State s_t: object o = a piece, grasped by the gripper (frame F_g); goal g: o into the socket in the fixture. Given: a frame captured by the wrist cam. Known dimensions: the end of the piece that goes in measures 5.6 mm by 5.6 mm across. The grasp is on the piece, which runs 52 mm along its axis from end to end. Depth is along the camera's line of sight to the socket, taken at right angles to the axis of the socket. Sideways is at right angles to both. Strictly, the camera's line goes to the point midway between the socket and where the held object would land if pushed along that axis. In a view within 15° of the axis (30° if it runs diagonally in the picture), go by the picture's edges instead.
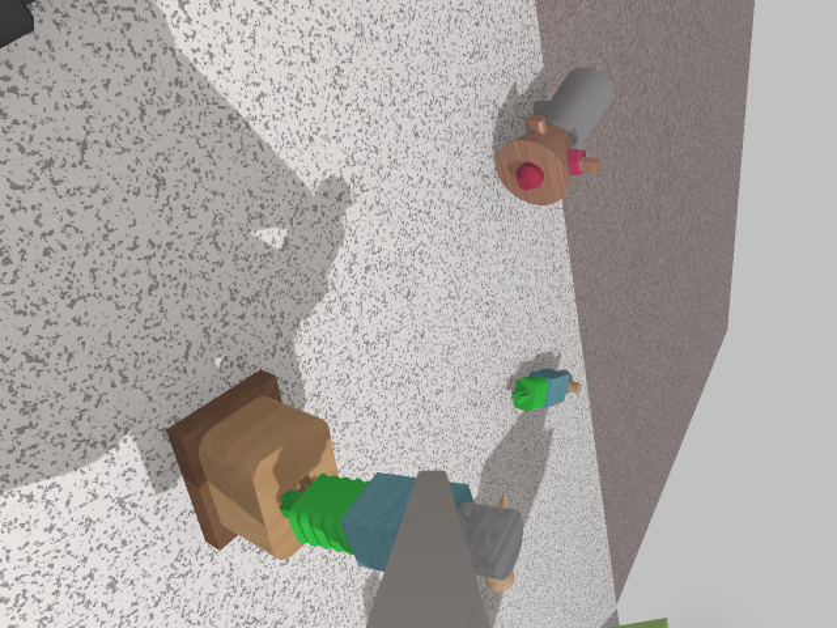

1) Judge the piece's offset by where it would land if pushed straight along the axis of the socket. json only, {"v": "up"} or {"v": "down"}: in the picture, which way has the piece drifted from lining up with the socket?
{"v": "down"}

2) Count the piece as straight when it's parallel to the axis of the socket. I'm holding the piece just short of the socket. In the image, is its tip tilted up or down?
Down

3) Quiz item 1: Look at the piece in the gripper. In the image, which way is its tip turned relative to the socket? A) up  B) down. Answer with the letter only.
B

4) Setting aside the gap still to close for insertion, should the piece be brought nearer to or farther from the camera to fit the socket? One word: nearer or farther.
farther

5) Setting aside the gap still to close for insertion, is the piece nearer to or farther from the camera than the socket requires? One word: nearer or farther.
nearer
